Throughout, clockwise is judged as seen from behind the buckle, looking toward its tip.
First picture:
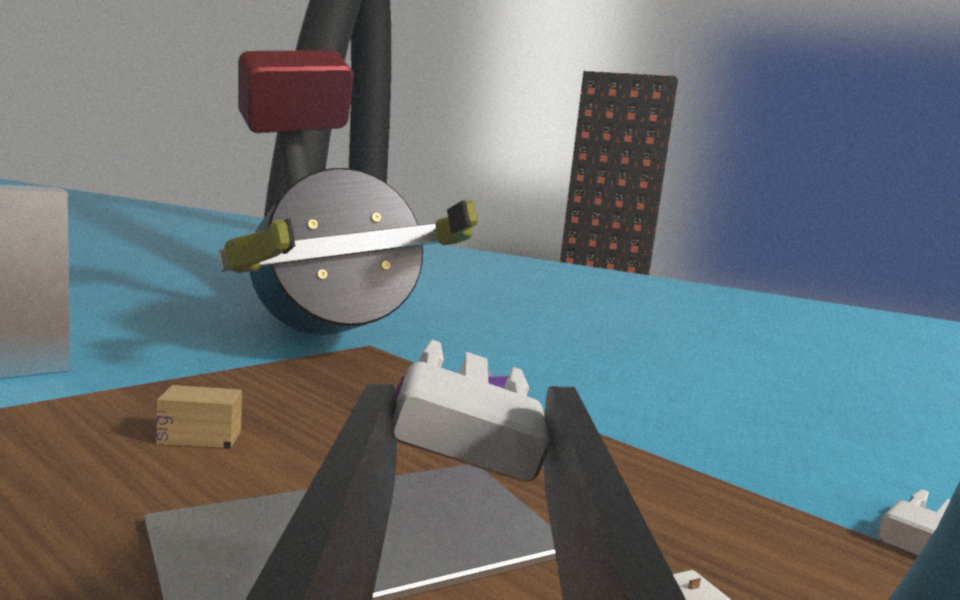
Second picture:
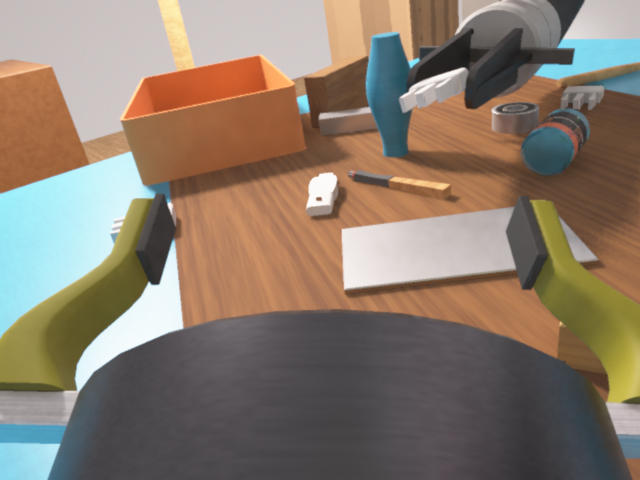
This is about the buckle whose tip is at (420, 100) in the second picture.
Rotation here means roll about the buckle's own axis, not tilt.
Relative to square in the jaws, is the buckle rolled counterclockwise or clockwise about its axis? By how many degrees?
19° clockwise

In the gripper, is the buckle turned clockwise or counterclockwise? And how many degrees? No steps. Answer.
19° clockwise
